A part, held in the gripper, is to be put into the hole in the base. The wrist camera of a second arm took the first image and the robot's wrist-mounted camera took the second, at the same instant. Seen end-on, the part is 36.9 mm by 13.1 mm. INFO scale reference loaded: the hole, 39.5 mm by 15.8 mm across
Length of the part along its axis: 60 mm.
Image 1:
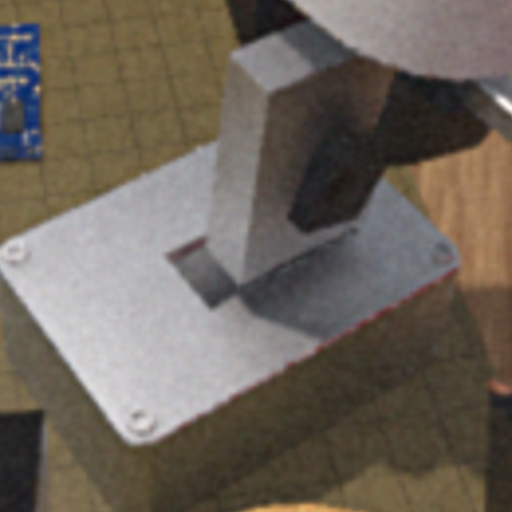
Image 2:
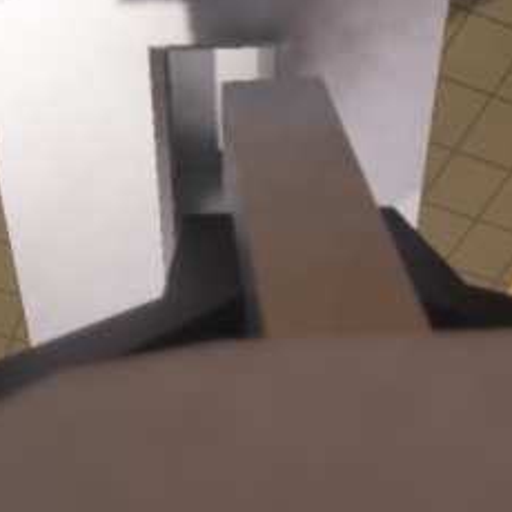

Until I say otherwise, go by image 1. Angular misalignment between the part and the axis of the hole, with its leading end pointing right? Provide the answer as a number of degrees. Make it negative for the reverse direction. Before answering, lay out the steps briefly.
Leading end at (287, 234)
50 mm back along its center line: (317, 77)
If it were straight, that would be at (305, 75)
The difference has a component of 11.3 px right
At about 4.97 px/mm, that's 11.3 / 4.97 = 2.3 mm
Its rear end leans asin(2.3 / 50) = 3° that way, so its leading end points left
Final answer: -3
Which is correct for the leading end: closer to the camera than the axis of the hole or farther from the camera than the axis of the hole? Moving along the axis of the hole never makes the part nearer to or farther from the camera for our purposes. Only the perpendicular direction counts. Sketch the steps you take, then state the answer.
Image 1: leading end at (287, 234), hole at (261, 243)
Image 2: leading end at (269, 192), hole at (221, 170)
Let g be the gap along the axis, d the offset away from image 1's camera, and s the offset to the right in image 1
s ≈ 5.7 mm
In image 1 it looks 2.6 mm out along the axis: 0.64 g + 0.77 d - 0.01 s = 2.6
In image 2 it looks 3.6 mm out along the axis: 0.59 g - 0.56 d - 0.57 s = 3.6
Solving: g = 8.3 mm, d = -3.5 mm
Final answer: Closer
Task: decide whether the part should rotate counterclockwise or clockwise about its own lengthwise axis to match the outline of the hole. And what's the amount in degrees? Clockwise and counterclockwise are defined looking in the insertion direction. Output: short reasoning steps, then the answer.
Across its leading end, its midline runs from (270, 216) to (304, 253)
Matched to the hole, that would run from (270, 216) to (304, 253)
So it's rolled about 0°
Final answer: 0°
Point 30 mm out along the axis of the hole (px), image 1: (270, 156)
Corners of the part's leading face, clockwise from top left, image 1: (205, 247), (331, 185), (366, 221), (239, 286)
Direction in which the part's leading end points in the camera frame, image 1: [-0.02, 0.66, 0.75]
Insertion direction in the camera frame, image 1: [0.02, 0.67, 0.74]
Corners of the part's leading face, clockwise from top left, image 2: (220, 79), (321, 74), (310, 288), (225, 293)
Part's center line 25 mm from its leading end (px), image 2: (299, 323)
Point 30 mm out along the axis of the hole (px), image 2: (234, 321)
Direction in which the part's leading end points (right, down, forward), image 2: [-0.06, -0.47, 0.88]
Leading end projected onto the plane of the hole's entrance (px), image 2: (263, 158)
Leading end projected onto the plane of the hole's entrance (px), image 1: (284, 257)
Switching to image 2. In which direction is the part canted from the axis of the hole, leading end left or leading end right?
Left
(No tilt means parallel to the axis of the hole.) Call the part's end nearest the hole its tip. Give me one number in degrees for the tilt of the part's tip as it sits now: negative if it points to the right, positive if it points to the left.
+2°
